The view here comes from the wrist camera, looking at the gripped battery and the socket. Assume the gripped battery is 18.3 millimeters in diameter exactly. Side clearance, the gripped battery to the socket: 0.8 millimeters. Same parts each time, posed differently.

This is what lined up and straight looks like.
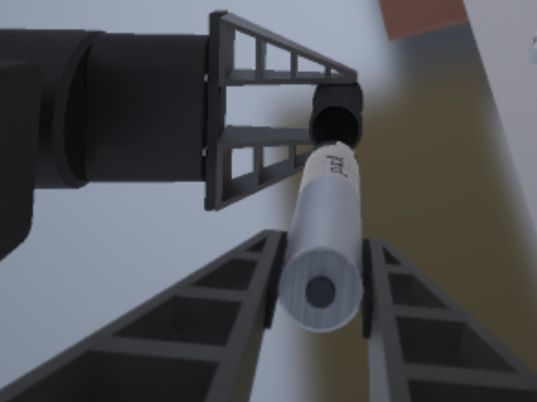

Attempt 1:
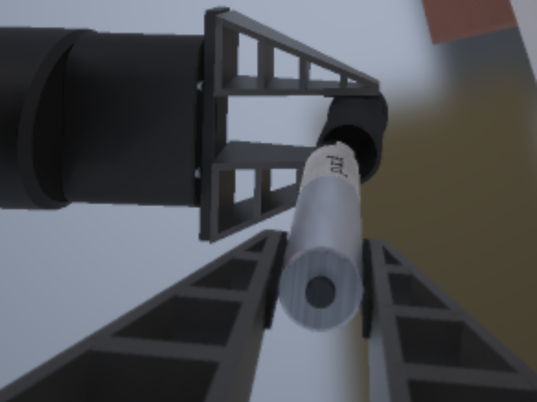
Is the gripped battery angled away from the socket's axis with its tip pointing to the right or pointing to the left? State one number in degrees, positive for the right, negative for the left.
-5

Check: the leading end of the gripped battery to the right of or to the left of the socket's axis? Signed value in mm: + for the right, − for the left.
-4

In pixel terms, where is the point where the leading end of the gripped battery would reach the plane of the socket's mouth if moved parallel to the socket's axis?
(332, 165)

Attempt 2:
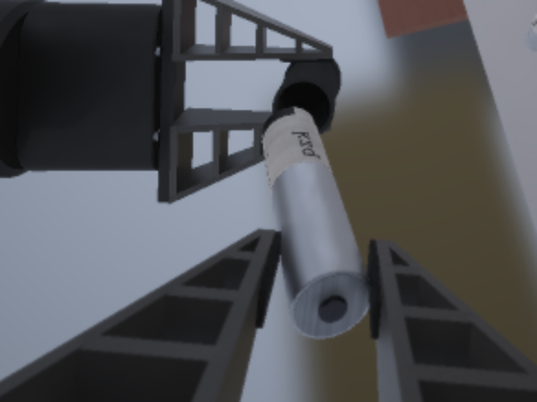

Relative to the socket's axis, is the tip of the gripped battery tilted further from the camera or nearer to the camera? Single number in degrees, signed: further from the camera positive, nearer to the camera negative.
-10

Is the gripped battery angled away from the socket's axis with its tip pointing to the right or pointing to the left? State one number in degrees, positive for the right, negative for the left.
-20

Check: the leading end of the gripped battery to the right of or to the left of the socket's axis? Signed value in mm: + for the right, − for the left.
-2

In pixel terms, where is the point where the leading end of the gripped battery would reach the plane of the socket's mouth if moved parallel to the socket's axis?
(294, 117)

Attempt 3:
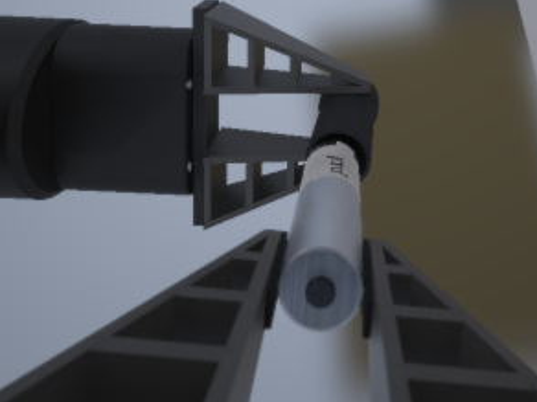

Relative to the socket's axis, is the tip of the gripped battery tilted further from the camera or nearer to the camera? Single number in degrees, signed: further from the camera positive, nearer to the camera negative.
9

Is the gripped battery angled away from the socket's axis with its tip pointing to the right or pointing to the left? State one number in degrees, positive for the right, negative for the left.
-3

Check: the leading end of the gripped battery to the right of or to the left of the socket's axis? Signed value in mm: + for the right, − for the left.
-2

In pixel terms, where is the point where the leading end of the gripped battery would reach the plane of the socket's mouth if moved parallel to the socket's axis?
(333, 162)

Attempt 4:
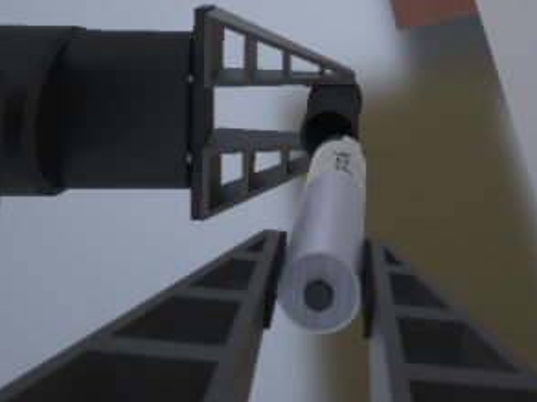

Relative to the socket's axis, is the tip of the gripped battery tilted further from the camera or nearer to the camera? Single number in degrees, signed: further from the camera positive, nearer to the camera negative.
-1

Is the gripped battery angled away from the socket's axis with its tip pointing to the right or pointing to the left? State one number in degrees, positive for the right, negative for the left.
1

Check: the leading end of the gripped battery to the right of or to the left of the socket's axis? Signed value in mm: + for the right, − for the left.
5

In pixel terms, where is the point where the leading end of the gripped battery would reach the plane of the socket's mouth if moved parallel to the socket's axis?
(342, 137)

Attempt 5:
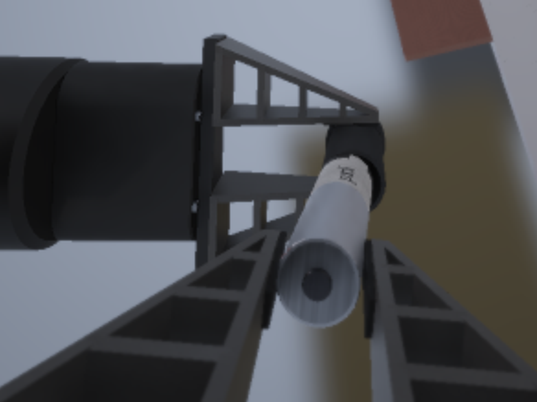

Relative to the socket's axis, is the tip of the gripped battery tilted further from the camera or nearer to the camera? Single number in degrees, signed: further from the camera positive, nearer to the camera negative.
3

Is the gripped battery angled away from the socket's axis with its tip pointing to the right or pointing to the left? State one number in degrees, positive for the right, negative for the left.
3

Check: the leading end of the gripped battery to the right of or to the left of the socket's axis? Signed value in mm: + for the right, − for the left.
-2

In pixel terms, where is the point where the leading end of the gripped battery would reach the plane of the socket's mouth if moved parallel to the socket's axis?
(346, 180)

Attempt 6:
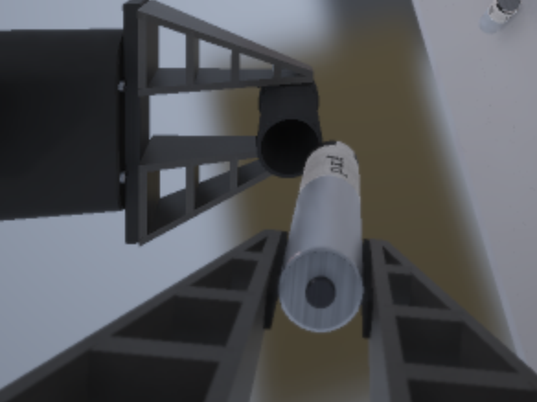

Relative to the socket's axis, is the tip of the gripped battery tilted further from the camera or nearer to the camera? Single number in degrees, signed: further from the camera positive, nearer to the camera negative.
6

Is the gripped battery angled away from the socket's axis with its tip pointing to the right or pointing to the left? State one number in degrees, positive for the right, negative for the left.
7

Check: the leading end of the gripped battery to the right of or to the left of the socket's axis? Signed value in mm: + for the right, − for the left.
14

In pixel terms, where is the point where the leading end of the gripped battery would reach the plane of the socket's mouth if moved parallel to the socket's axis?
(331, 162)

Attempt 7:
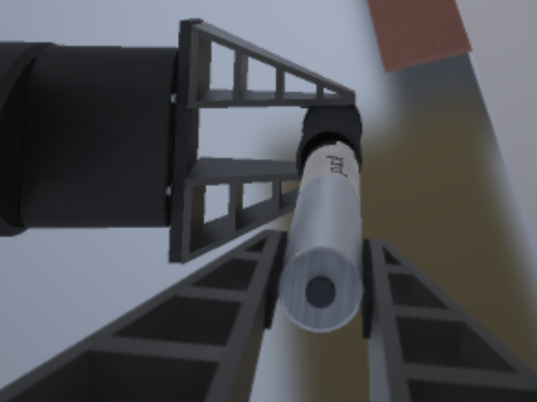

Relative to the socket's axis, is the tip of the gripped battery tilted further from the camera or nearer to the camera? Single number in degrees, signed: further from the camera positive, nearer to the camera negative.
-4

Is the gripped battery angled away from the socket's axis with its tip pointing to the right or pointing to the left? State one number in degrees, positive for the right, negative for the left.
0

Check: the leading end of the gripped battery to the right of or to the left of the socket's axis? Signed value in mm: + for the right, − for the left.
1

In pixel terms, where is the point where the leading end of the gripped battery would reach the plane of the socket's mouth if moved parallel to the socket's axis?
(332, 166)
